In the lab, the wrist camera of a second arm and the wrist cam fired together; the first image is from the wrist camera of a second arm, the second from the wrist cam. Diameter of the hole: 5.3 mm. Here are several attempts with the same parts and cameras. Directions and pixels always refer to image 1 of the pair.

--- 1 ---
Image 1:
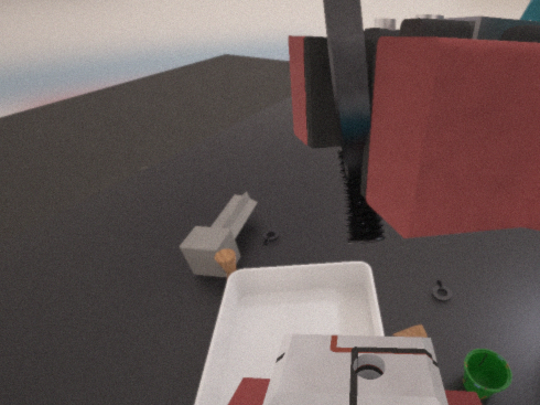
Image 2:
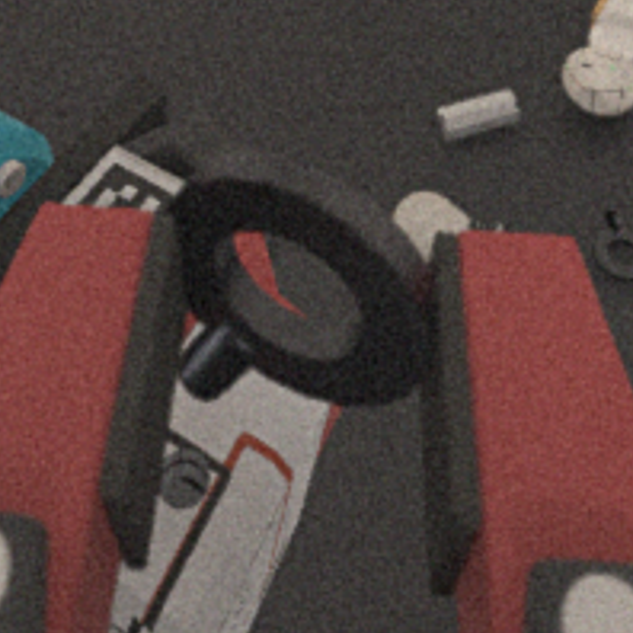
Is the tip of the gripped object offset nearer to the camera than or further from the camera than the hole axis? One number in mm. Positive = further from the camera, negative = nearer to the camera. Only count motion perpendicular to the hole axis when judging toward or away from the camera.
0.7
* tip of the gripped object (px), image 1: (366, 240)
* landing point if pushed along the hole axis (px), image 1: (362, 361)

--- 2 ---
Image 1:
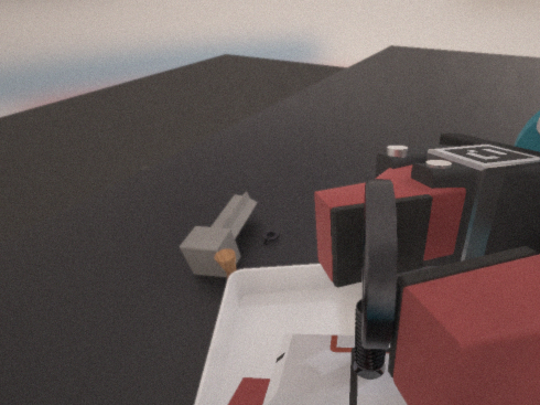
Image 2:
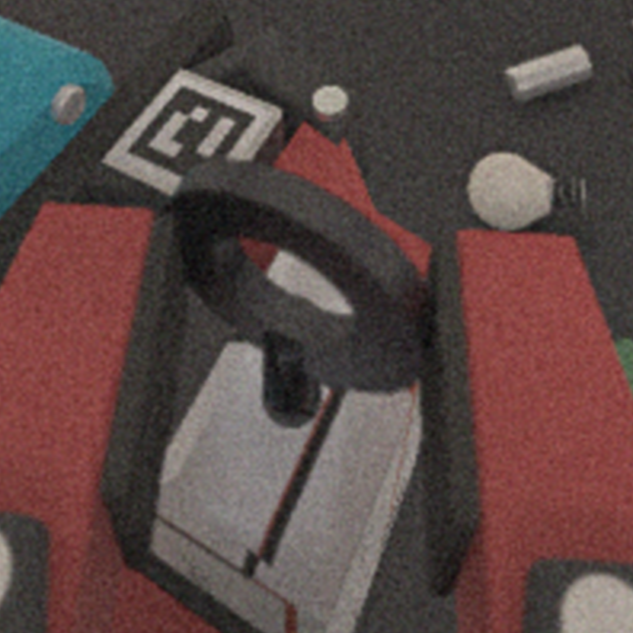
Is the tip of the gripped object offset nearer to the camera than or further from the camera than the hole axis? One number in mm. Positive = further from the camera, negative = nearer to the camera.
0.0
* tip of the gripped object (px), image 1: (369, 360)
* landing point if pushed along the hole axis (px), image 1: (369, 365)

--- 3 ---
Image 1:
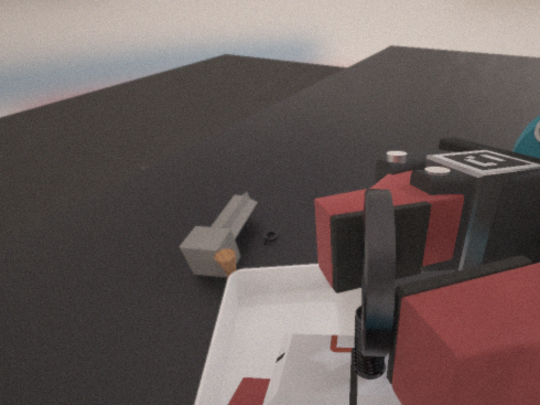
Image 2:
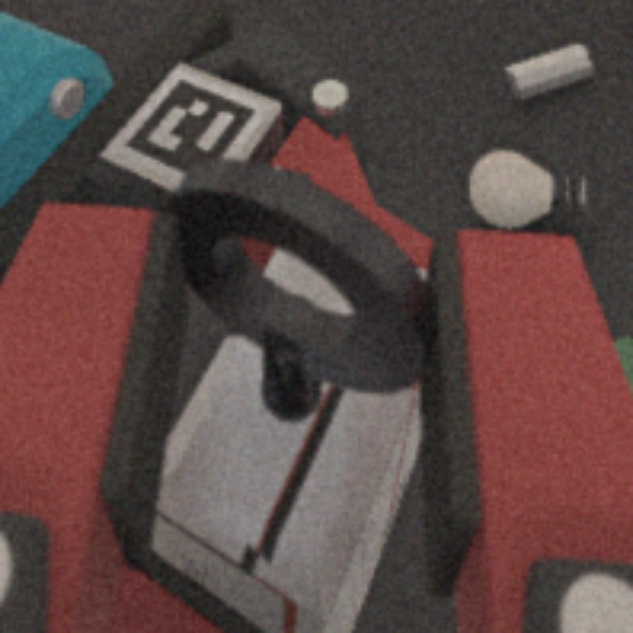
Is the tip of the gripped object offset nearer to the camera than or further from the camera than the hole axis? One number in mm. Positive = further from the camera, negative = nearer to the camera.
0.0
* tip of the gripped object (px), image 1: (369, 365)
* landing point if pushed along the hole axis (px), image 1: (369, 365)

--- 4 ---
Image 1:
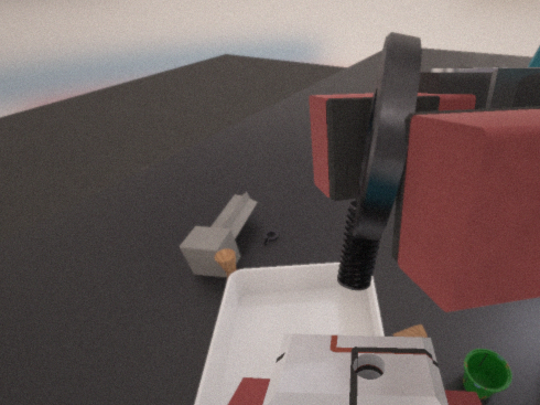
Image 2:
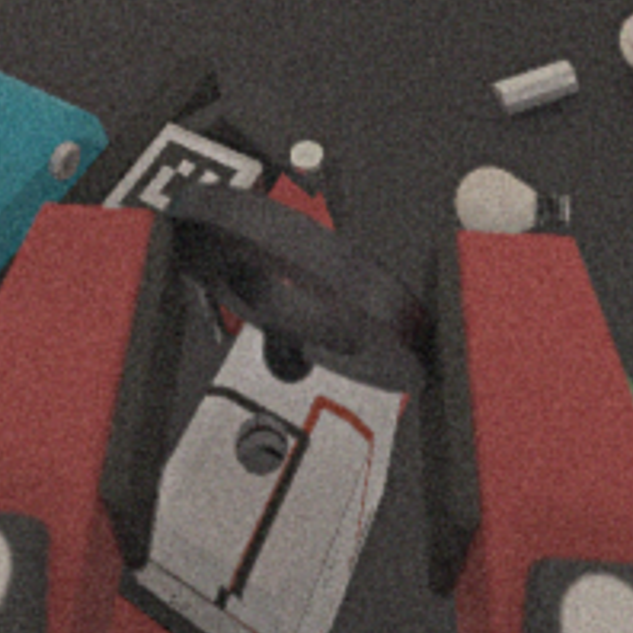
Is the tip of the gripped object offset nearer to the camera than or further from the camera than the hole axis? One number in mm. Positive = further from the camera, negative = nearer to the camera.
1.5
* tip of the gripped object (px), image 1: (353, 282)
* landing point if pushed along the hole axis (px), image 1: (352, 357)

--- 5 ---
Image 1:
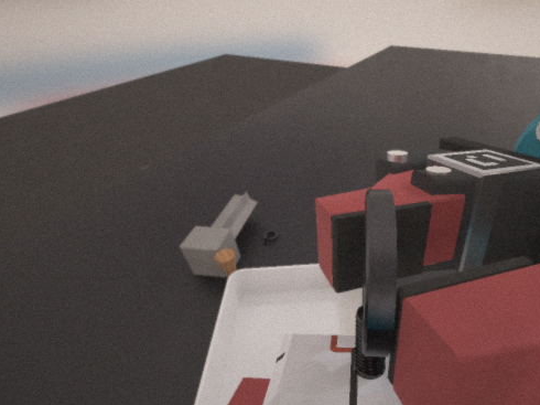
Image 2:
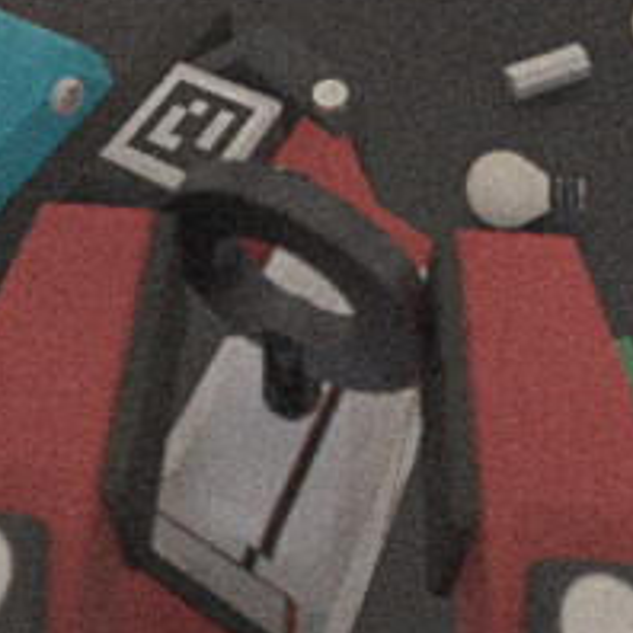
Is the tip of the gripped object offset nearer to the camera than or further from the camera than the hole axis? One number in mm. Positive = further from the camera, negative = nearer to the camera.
0.0
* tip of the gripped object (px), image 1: (369, 365)
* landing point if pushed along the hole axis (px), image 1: (369, 365)

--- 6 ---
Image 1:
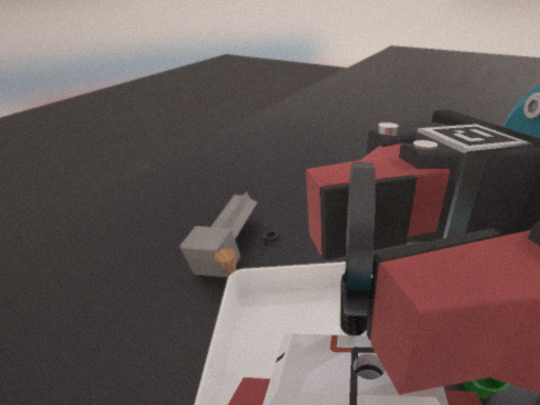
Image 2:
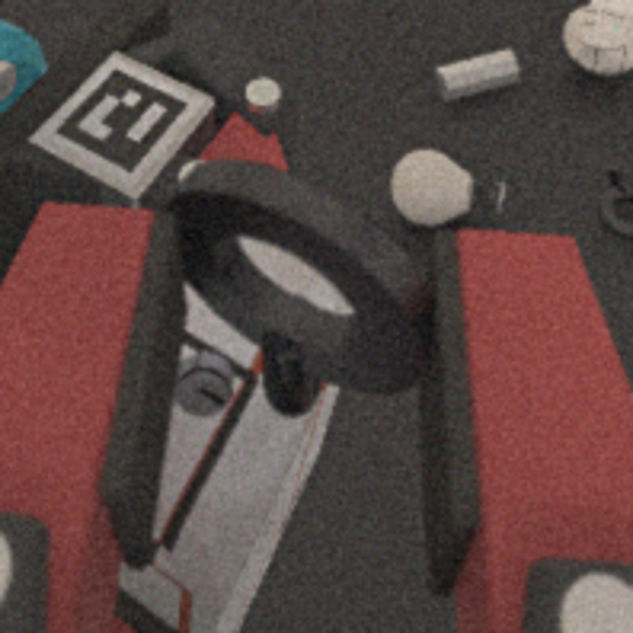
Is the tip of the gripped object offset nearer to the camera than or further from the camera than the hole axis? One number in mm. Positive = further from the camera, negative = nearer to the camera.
6.9
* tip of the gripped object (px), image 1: (353, 326)
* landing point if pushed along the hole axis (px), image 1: (353, 335)
